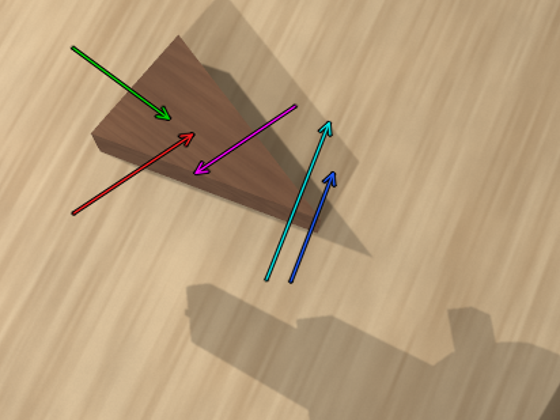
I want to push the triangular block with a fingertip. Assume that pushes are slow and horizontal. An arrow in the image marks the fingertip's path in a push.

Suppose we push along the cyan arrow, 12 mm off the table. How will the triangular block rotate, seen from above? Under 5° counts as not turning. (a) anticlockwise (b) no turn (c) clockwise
a
